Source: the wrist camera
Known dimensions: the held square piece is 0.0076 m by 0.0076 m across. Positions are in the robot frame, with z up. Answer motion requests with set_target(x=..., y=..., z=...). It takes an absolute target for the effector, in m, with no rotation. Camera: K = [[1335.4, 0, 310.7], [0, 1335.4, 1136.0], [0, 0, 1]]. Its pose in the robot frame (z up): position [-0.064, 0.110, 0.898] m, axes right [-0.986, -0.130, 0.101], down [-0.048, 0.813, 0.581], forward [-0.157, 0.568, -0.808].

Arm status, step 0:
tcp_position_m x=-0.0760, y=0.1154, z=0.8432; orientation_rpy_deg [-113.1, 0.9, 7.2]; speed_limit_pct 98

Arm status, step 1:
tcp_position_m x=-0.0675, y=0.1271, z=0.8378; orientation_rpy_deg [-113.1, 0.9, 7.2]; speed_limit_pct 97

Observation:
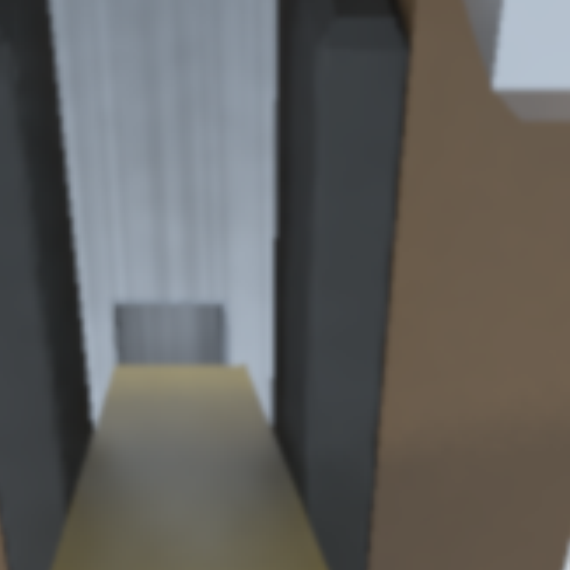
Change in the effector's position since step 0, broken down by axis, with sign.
x=0.0085, y=0.0117, z=-0.0054
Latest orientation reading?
[-113.1, 0.9, 7.2]
